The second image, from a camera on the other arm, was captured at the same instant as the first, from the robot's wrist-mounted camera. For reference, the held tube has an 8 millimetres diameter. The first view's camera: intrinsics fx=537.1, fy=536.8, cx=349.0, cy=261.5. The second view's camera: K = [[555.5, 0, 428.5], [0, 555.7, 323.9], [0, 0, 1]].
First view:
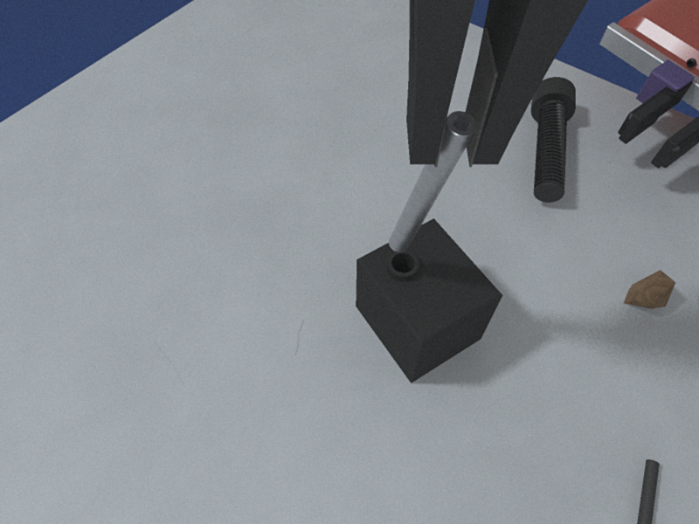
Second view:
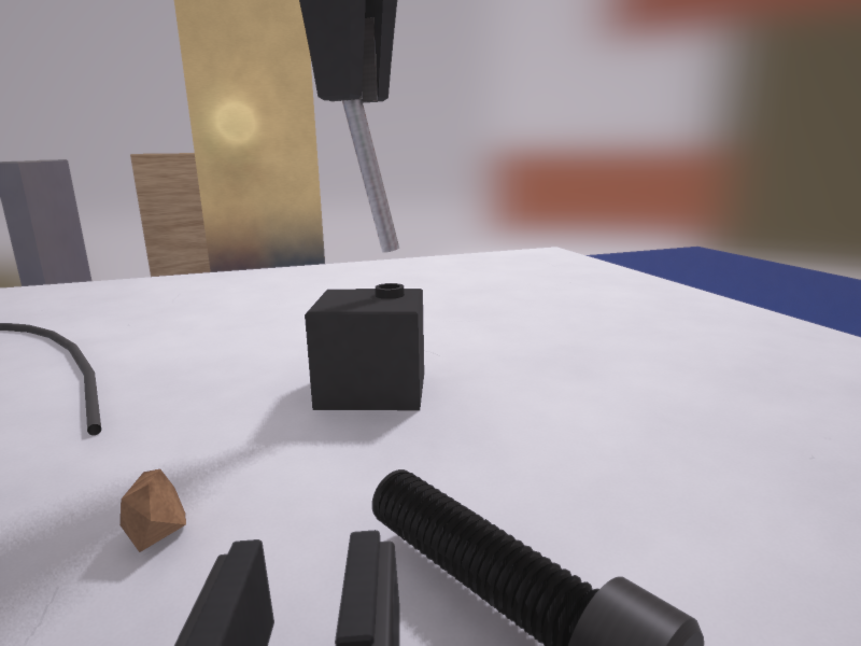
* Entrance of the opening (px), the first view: (403, 262)
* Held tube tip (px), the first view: (399, 242)
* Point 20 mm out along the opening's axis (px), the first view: (407, 234)
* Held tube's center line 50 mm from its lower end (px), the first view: (435, 173)
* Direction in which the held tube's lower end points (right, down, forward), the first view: [-0.13, 0.38, 0.92]
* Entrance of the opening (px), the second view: (389, 286)
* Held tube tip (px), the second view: (390, 250)
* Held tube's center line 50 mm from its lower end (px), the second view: (360, 133)
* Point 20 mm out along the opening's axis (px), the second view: (387, 241)
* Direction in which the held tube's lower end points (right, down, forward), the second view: [0.23, 0.92, 0.30]
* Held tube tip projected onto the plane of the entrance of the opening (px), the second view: (392, 284)
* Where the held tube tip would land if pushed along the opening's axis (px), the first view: (396, 264)
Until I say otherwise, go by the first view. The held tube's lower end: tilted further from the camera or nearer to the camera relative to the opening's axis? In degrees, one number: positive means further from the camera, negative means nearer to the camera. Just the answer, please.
9
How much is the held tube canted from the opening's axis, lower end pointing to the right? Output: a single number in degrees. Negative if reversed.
-9
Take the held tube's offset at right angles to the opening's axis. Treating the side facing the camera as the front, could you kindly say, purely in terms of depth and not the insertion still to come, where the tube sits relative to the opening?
In front of it
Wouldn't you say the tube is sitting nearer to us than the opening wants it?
Yes
